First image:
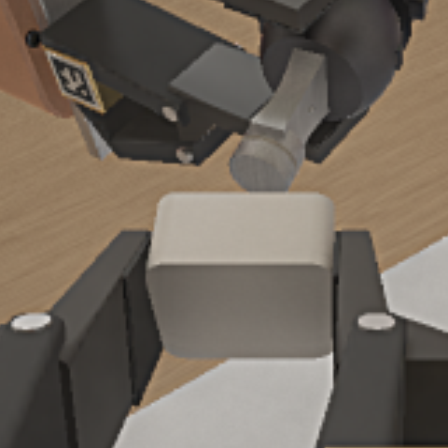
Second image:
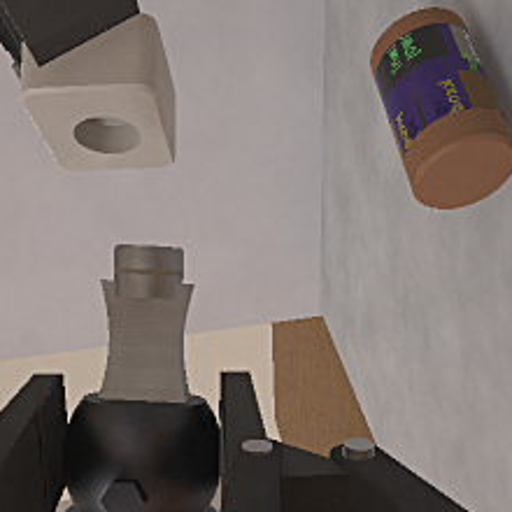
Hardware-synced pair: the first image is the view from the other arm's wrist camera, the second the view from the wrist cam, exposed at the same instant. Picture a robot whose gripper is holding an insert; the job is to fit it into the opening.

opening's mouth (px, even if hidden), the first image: (256, 243)
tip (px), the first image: (257, 177)
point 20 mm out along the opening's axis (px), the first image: (264, 165)
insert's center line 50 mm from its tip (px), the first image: (344, 23)
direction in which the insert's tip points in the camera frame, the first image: [-0.35, 0.75, -0.55]
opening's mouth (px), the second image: (107, 136)
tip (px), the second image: (149, 247)
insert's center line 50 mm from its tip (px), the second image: (142, 496)
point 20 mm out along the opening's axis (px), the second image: (105, 226)
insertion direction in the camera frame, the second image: [-0.02, -0.97, 0.22]
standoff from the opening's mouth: 26 mm
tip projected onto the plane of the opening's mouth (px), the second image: (150, 127)
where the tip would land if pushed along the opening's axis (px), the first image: (247, 277)
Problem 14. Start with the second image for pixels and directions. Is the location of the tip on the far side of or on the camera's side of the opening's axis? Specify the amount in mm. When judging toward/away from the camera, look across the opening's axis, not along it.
camera's side, 4 mm
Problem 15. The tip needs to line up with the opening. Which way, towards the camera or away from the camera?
away
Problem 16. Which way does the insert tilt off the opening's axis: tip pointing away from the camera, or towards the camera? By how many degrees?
towards, 21 degrees
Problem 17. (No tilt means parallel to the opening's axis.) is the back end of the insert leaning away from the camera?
yes
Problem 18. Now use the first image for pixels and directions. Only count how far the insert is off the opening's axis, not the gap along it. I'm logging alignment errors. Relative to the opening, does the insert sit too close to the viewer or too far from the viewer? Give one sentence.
It sits too far from the viewer.
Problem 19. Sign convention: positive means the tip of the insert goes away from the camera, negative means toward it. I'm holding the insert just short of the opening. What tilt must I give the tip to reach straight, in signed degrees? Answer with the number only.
-8
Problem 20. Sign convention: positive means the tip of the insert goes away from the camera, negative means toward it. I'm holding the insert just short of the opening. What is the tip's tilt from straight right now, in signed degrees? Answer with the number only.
8
